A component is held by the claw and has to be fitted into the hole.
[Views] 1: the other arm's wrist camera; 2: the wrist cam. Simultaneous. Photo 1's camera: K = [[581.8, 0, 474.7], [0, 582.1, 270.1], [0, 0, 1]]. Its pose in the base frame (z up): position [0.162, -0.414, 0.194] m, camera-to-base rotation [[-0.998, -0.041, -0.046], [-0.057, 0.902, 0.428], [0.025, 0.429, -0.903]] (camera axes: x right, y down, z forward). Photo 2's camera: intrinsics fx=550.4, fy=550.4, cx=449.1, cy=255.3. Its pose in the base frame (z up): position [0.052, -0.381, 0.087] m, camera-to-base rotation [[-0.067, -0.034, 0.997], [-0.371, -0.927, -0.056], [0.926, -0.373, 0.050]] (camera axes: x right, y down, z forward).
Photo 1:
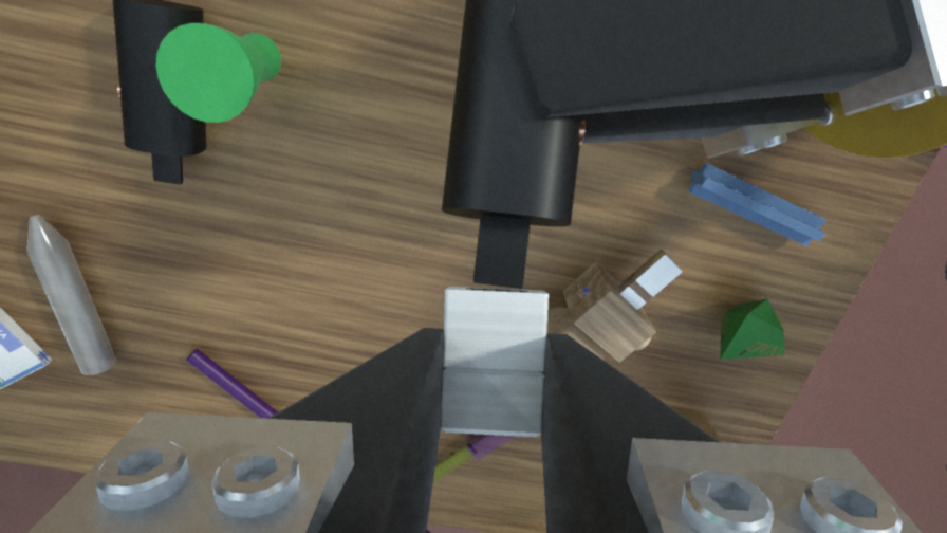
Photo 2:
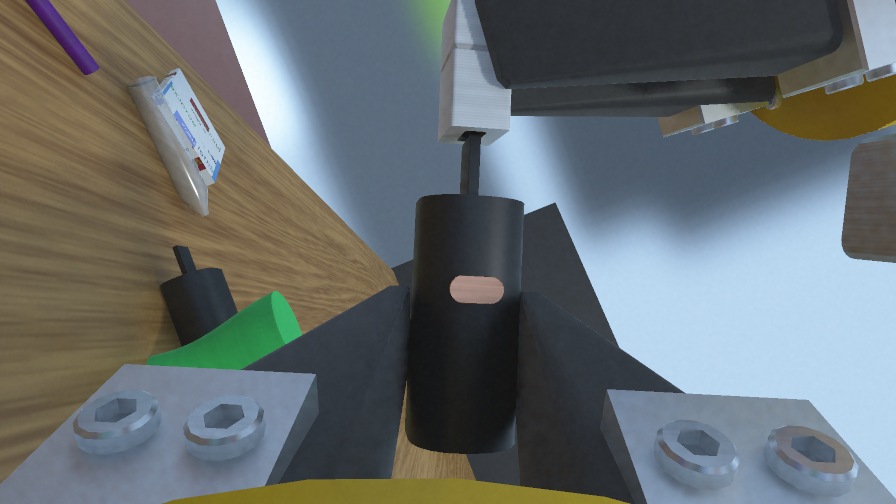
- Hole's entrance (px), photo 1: [496, 290]
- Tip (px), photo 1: [497, 285]
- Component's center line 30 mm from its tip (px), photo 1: [517, 113]
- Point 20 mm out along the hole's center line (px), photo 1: [501, 174]
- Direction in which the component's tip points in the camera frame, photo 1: [-0.12, 0.99, 0.01]
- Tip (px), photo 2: [471, 140]
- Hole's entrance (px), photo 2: [471, 136]
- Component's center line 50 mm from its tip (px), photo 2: [458, 415]
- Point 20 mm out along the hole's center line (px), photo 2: [466, 245]
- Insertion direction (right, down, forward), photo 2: [0.04, -1.00, -0.03]
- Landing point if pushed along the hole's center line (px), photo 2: [471, 136]
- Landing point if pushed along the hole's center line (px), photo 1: [497, 290]
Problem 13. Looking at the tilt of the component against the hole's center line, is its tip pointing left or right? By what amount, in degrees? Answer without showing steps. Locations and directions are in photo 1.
Left, 4°
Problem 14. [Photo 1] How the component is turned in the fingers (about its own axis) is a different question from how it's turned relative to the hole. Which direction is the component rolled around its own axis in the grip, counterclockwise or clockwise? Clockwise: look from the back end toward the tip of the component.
Clockwise
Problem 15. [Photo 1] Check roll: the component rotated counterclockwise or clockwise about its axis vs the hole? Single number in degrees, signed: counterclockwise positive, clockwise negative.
0
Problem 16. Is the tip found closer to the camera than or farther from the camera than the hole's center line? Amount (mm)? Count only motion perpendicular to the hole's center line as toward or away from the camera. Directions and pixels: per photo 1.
0.0 mm
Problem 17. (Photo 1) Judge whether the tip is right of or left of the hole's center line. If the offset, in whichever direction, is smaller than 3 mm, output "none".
none
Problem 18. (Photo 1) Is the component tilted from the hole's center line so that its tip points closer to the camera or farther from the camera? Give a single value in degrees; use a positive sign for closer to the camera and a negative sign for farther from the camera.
1
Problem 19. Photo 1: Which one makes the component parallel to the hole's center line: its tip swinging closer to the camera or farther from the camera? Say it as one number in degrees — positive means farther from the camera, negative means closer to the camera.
1
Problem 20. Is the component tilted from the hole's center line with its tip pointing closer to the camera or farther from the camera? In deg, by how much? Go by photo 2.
Farther, 4°
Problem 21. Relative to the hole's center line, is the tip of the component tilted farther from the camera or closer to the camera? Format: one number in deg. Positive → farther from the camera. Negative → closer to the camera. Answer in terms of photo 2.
4
